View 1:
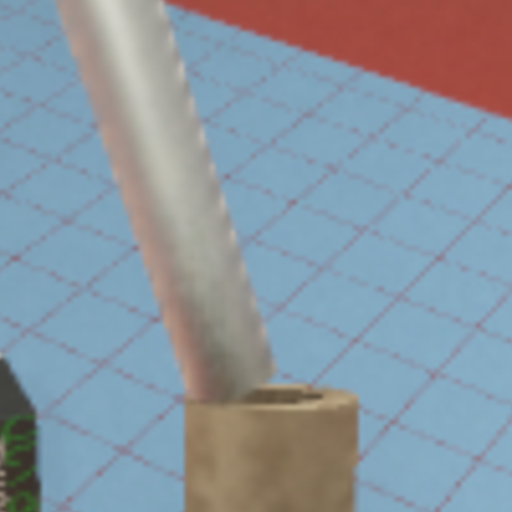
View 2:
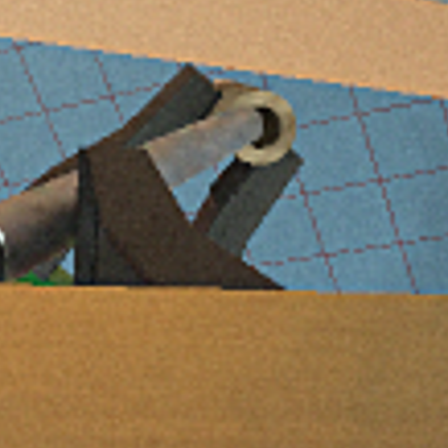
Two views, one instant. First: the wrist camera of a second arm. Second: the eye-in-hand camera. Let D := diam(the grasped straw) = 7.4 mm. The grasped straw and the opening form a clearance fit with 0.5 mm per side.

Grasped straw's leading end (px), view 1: [232, 380]
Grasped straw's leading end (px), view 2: [243, 124]
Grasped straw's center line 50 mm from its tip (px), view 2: [185, 153]
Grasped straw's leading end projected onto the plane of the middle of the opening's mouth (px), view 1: [232, 399]
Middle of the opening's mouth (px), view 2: [260, 127]
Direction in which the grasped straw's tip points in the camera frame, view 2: [0.36, -0.05, 0.93]
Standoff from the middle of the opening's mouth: 0.0015 m
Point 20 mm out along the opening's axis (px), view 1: [271, 145]
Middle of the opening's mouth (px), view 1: [270, 396]
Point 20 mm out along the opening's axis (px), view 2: [284, 138]
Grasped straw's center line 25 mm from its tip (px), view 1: [134, 78]
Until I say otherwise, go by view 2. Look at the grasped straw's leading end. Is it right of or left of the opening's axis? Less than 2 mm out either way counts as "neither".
Left
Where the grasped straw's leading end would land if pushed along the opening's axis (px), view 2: [242, 124]
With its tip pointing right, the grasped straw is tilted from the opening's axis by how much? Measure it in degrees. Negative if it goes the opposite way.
22
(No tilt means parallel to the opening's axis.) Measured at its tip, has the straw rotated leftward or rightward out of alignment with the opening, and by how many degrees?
Rightward, 22°
